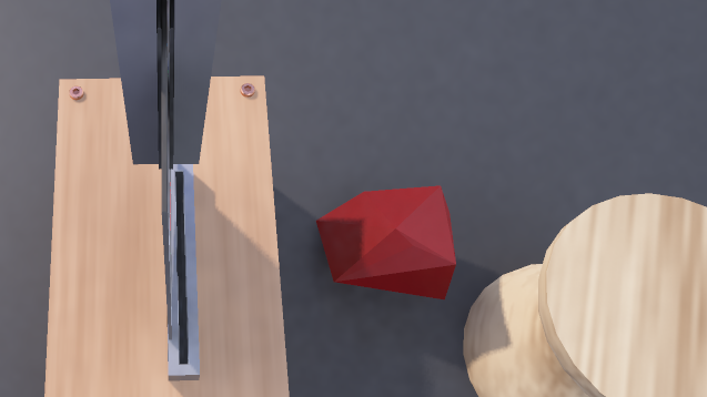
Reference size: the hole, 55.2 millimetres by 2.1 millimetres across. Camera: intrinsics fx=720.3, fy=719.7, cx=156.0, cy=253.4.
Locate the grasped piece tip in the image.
(170, 241)

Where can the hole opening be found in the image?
(181, 262)

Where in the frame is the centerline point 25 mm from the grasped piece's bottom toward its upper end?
(168, 205)

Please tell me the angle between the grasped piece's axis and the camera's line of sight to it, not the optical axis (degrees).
20

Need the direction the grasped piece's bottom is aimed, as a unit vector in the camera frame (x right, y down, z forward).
[0.03, 0.33, 0.94]

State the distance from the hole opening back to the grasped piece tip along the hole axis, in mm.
1

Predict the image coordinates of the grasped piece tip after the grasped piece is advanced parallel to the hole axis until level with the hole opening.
(170, 243)

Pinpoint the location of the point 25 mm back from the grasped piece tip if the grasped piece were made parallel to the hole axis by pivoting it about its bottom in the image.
(170, 200)

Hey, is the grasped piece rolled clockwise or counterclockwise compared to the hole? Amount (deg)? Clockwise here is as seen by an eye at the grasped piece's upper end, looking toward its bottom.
1° clockwise

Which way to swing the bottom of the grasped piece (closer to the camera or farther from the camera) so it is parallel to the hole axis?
closer

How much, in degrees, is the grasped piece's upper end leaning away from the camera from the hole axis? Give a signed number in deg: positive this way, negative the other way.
-2

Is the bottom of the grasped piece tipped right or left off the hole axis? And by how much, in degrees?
1° right

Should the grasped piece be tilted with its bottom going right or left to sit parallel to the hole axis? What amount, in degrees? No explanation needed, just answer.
1° left

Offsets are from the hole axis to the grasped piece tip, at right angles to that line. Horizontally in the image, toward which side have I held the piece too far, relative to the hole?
The left.

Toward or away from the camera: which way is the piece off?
Away from the camera

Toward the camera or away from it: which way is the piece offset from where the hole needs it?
Away
